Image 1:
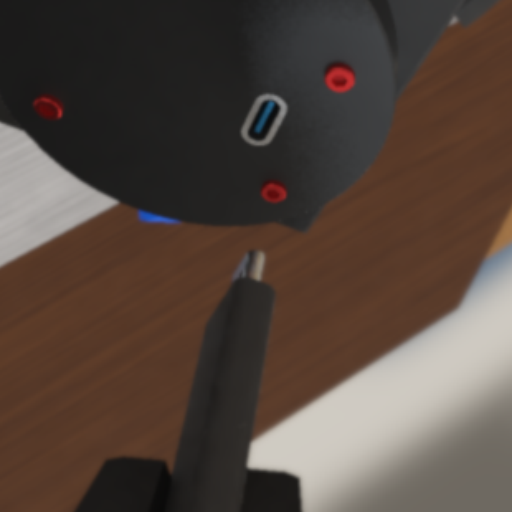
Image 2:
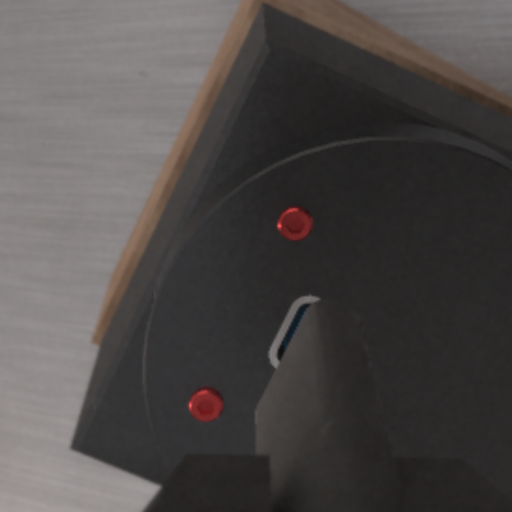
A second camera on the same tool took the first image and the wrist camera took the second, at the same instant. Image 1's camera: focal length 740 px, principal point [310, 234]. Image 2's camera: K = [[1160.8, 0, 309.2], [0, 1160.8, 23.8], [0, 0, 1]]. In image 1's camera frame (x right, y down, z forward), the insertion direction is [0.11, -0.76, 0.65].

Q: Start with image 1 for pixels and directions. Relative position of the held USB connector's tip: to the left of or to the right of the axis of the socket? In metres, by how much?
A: 0.0023 m right

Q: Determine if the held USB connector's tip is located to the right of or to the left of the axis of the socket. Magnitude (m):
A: 0.0023 m right

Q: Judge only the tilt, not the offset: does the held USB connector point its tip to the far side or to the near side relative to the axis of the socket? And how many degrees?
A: 1° to the near side

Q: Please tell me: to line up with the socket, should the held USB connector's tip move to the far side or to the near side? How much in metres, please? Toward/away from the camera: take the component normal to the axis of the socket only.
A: 0.0084 m to the near side

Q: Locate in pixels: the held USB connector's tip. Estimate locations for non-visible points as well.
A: [248, 265]

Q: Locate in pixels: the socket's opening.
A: [263, 120]

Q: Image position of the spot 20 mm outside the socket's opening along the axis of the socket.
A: [241, 219]

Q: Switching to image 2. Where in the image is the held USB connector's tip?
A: [304, 338]

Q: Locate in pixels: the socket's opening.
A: [298, 334]

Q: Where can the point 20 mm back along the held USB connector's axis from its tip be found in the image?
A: [315, 430]

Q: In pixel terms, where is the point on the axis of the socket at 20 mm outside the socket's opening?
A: [306, 411]

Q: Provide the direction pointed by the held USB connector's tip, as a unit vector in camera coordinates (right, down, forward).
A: [-0.05, -0.14, 0.99]

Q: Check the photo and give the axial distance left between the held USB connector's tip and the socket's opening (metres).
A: 0.0208

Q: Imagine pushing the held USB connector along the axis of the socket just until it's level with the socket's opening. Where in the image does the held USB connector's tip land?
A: [296, 267]

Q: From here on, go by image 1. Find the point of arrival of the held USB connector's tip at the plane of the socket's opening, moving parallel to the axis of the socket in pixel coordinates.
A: [270, 162]

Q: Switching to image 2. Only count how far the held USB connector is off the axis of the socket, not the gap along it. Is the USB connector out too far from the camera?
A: No

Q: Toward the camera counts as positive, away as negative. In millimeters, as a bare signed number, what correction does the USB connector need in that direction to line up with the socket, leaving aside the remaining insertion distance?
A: -8.7
